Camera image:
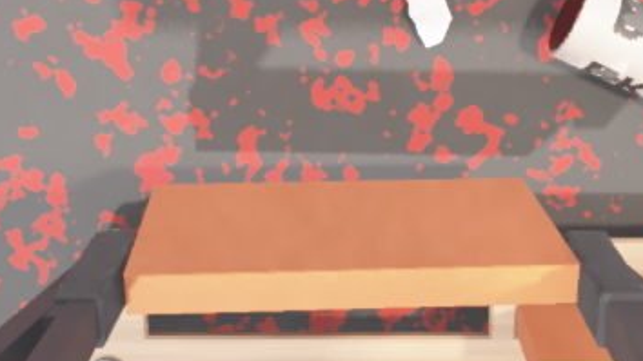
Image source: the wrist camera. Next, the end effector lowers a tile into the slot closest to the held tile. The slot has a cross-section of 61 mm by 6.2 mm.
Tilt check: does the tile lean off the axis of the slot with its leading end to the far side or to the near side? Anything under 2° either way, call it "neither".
neither
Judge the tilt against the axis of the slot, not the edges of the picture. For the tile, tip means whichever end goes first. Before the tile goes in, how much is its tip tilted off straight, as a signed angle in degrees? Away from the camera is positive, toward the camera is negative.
-2°
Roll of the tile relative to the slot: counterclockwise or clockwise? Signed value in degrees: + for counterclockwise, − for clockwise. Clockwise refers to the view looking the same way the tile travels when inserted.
0
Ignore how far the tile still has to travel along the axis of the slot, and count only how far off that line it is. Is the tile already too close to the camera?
Yes
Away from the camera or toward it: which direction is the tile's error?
Toward the camera.
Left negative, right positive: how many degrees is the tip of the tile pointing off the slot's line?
-4°
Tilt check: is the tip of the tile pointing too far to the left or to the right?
left
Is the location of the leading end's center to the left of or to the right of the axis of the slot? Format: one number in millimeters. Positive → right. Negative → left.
2.6
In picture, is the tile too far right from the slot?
Yes
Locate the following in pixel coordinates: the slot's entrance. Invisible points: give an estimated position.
(318, 320)
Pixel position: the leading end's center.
(340, 197)
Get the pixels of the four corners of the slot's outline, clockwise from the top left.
(144, 304), (491, 305), (489, 336), (147, 336)
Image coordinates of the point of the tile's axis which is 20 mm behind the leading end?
(347, 241)
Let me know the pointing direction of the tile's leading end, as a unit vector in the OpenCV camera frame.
[-0.07, -0.37, 0.93]
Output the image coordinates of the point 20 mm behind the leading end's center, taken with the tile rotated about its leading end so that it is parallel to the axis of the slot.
(339, 238)
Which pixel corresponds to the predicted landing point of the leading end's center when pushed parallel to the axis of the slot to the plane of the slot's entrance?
(340, 190)
